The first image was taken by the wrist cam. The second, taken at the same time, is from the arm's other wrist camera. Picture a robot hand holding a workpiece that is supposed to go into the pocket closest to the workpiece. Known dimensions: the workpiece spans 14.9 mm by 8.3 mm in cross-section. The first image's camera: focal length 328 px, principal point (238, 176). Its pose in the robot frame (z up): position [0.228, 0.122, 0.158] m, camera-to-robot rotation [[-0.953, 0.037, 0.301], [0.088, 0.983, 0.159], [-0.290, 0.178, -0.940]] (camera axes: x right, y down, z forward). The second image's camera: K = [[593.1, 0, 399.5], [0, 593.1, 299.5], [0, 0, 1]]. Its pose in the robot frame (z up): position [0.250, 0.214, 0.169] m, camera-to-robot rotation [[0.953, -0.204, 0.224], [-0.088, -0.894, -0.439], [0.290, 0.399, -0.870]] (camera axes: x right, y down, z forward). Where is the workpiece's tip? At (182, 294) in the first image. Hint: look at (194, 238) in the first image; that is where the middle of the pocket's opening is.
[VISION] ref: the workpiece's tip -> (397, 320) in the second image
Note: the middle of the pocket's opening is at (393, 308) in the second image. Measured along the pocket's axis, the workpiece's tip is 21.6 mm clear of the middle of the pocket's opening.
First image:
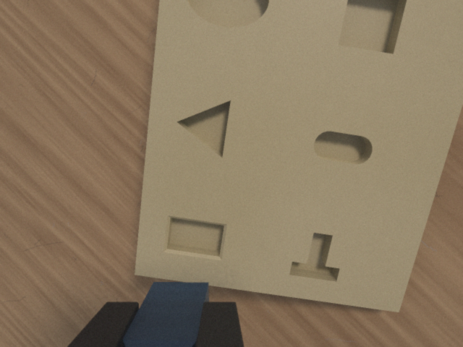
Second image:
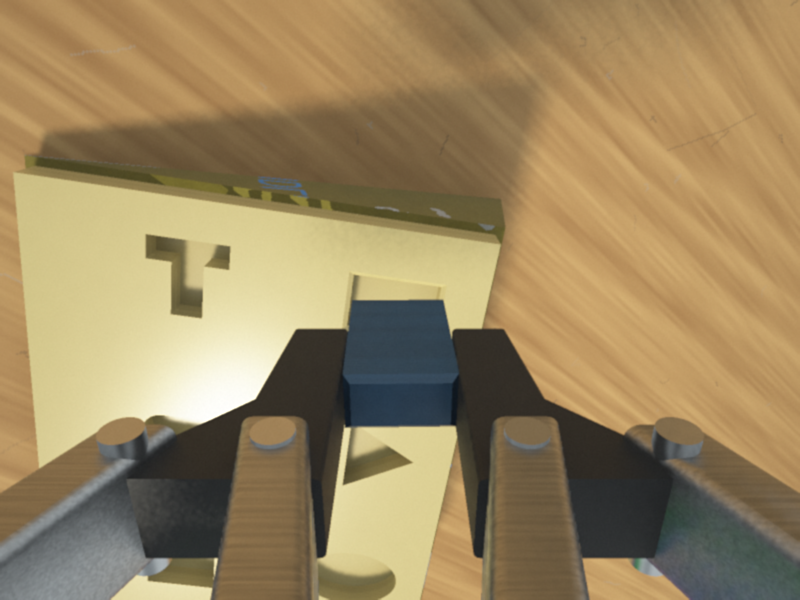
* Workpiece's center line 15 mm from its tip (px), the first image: (170, 329)
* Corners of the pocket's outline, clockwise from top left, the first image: (169, 218), (224, 226), (219, 257), (166, 250)
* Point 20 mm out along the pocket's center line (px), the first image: (185, 268)
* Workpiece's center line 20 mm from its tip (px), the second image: (400, 384)
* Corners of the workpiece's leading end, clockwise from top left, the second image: (358, 302), (437, 302), (436, 336), (359, 337)
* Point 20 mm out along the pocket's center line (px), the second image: (393, 352)
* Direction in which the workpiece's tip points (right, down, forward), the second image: [-0.02, -0.41, 0.91]
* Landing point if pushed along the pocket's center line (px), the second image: (397, 276)
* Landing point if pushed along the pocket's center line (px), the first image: (193, 257)
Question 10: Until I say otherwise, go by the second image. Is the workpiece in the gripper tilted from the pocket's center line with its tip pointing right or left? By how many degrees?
Left, 1°
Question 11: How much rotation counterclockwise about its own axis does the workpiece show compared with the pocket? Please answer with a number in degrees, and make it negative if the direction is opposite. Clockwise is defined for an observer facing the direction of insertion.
9
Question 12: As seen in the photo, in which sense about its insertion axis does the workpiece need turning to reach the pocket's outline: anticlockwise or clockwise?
clockwise
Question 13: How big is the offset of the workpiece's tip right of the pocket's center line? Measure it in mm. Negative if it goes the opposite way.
0.8
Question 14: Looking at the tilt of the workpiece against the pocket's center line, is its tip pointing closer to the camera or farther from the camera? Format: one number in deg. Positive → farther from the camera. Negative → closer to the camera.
-2
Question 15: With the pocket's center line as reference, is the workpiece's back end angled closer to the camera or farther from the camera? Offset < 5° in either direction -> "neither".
neither
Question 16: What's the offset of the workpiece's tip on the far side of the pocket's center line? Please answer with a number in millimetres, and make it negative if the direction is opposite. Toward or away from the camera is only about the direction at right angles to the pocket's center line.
-6.9
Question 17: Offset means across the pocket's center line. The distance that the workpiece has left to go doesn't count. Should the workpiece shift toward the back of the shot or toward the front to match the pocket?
Toward the back
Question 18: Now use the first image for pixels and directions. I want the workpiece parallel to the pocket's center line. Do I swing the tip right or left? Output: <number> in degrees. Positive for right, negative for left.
-1
